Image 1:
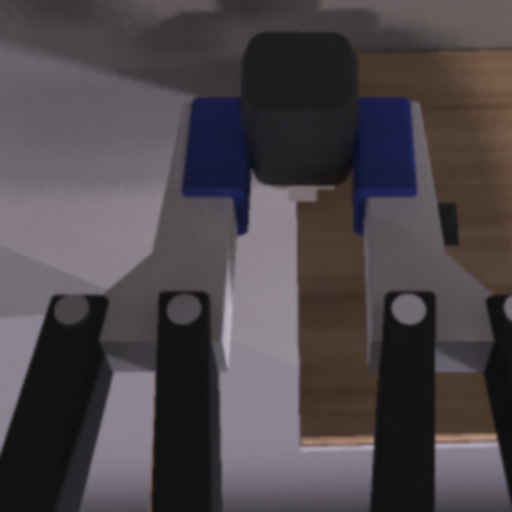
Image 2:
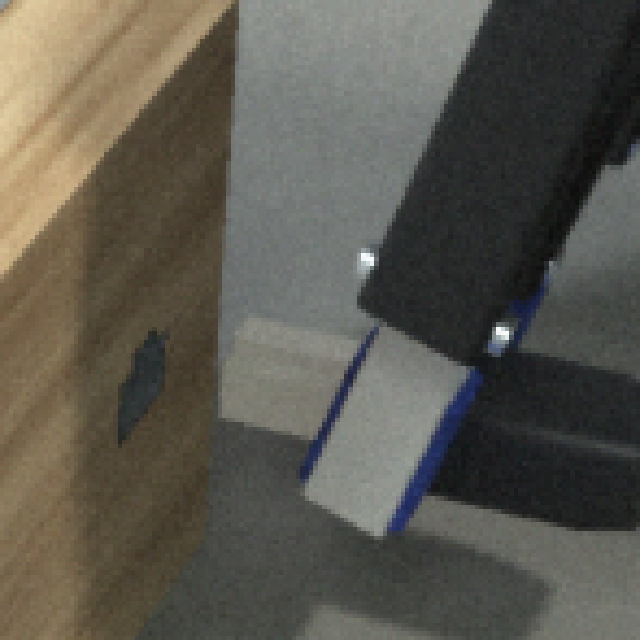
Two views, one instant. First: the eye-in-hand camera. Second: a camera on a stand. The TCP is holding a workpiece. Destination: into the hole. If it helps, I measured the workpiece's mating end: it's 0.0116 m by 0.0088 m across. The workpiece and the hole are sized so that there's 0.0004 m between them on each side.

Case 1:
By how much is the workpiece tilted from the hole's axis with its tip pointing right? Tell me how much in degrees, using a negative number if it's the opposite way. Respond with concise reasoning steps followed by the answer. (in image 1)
Tip at (302, 172)
30 mm back along its center line: (300, 119)
If it were straight, that would be at (298, 109)
The difference has a component of 3.7 px right
At about 6.43 px/mm, that's 3.7 / 6.43 = 0.6 mm
Its tail end leans asin(0.6 / 30) = 1° that way, so its tip points left
So: -1
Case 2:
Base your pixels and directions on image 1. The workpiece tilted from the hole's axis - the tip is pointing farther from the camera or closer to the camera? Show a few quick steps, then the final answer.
If it were straight, the workpiece would be seen about 19° from end-on
It's seen about 16° from end-on
Its tail end leans 19 - 16 = 3° closer to the camera, so its tip points farther from the camera
So: Farther
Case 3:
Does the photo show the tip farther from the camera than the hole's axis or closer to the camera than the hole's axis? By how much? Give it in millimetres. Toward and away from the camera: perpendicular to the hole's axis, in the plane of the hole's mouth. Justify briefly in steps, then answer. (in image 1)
Image 1: tip at (302, 172), hole at (422, 224)
Image 2: tip at (238, 367), hole at (141, 388)
Let g be the gap along the axis, d the offset away from image 1's camera, and s the offset to the right in image 1
s ≈ -23.2 mm
In image 1 it looks 1.3 mm out along the axis: 0.29 g + 0.93 d + 0.22 s = 1.3
In image 2 it looks 10.0 mm out along the axis: 0.95 g + 0.13 d - 0.26 s = 10.0
Solving: g = 3.4 mm, d = 5.8 mm
So: 5.8 mm farther
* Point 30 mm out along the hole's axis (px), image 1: (441, 172)
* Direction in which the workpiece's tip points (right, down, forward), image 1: [-0.01, 0.30, 0.95]
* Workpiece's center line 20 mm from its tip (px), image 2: (403, 405)
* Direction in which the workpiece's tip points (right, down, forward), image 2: [-0.92, -0.23, 0.33]
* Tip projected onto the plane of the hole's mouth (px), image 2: (212, 360)
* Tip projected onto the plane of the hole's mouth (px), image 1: (303, 178)
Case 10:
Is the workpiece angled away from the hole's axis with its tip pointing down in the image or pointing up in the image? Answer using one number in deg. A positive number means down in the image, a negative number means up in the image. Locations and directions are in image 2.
2
